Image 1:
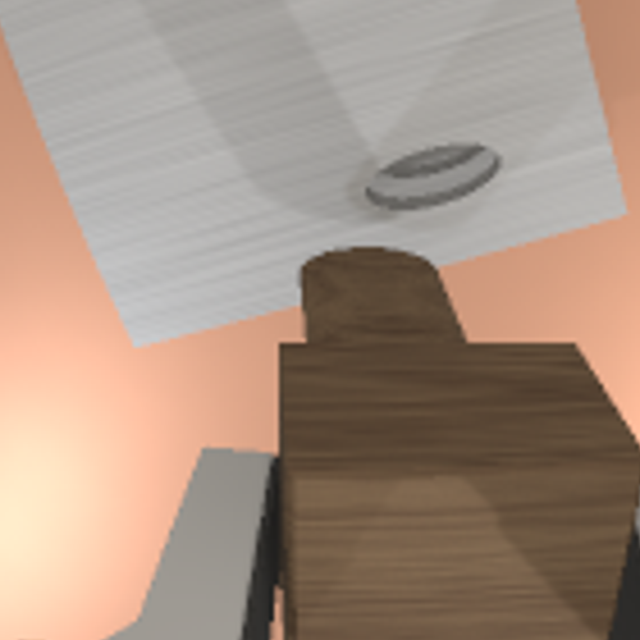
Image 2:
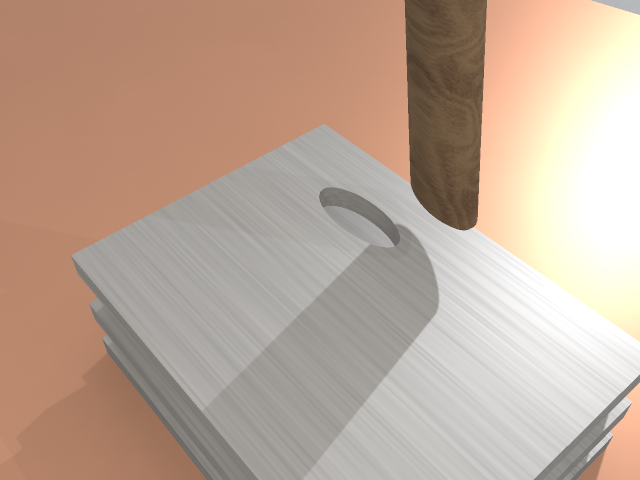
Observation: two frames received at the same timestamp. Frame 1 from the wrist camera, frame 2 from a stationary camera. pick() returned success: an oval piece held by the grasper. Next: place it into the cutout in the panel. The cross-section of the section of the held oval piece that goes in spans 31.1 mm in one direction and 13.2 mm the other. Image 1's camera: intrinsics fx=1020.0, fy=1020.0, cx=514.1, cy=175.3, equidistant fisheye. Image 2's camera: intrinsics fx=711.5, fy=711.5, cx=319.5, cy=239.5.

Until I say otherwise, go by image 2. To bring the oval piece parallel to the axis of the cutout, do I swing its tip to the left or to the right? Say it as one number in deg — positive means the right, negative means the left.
-6
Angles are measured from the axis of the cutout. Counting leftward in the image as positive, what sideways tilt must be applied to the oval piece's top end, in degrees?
-6°
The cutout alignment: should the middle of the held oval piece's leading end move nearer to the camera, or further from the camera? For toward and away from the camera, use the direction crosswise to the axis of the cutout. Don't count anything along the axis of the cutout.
further
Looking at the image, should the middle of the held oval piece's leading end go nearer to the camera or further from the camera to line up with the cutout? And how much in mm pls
further, 2.4 mm
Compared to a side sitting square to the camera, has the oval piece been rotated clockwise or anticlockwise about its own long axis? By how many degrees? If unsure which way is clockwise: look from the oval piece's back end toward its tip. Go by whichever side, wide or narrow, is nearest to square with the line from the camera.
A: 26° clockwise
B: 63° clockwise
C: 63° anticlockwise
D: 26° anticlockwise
D
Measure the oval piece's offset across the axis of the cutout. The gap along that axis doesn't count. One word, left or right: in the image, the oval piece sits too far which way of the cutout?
right
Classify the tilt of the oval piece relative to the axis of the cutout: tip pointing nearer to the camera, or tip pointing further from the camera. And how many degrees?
nearer, 5°
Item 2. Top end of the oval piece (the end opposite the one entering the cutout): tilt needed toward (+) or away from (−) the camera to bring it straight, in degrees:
5°
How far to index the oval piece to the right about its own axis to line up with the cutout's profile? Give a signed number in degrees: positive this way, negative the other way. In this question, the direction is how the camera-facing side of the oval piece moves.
21
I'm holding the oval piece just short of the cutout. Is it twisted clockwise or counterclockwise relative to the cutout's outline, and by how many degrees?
Clockwise, 21 degrees.
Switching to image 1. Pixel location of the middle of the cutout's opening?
[433, 177]
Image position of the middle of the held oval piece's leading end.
[369, 272]
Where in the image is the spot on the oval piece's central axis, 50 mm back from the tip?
[397, 382]
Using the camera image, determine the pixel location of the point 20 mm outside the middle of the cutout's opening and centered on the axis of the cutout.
[434, 211]
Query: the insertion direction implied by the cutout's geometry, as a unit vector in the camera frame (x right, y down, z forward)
[-0.09, -0.35, 0.93]
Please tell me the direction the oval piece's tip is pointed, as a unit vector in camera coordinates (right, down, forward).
[-0.23, -0.30, 0.93]
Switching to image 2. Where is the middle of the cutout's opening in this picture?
[358, 216]
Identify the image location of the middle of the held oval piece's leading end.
[442, 200]
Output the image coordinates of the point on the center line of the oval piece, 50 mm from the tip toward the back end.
[443, 26]
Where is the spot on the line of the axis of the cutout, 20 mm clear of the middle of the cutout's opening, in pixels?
[360, 162]
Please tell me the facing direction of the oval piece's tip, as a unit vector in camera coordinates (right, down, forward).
[0.11, 0.77, 0.63]
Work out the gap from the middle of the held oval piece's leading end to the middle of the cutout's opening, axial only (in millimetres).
11.1 mm
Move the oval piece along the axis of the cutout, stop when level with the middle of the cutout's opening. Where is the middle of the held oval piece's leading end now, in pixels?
[438, 229]
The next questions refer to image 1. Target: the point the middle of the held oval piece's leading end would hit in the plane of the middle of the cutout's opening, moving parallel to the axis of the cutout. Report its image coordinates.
[370, 251]
